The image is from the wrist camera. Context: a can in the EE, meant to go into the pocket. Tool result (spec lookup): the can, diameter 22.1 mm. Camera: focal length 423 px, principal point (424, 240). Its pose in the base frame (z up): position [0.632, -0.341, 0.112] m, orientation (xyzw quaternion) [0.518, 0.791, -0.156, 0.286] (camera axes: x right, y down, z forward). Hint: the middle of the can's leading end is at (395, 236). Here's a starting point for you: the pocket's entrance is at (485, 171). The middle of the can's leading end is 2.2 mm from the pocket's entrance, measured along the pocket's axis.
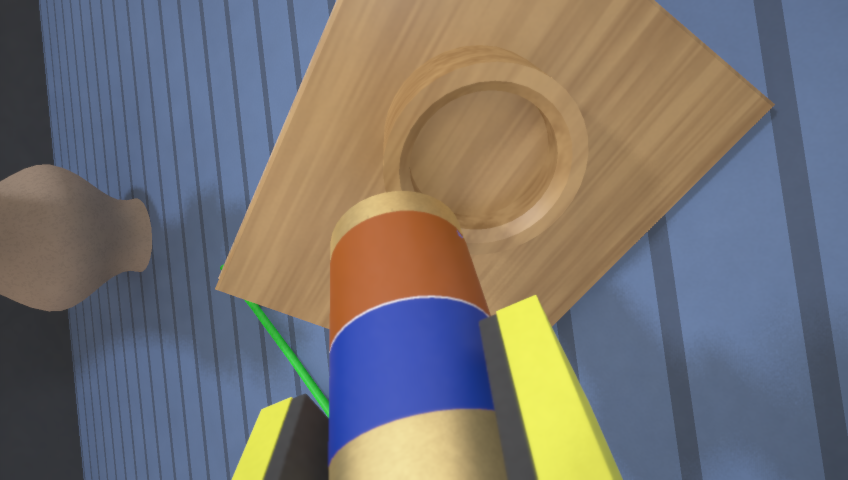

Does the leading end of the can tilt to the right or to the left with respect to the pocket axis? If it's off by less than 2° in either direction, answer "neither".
left

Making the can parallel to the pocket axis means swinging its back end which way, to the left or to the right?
left

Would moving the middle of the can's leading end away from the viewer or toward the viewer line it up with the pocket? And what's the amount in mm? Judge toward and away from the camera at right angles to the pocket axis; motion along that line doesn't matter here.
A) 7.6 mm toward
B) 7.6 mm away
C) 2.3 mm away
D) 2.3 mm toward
A

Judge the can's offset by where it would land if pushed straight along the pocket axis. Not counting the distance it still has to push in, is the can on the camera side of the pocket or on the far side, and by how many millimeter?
On the far side, 7.6 mm.

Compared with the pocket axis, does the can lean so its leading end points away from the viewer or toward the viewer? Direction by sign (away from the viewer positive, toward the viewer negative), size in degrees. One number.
-10

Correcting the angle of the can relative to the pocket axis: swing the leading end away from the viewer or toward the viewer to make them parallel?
away

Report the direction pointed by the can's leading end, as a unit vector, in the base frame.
[-0.35, -0.79, -0.51]

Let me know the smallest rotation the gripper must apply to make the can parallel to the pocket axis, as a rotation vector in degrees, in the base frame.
[7, -6, 4]

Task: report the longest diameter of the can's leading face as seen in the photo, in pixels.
104

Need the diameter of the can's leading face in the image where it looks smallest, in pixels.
78

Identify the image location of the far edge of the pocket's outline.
(494, 233)

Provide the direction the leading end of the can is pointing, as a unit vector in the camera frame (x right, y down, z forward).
[-0.16, -0.67, 0.73]

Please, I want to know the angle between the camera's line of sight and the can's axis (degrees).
42

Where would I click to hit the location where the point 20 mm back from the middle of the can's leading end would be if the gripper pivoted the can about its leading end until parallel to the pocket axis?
(398, 318)

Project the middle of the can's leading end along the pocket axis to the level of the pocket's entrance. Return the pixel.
(395, 230)
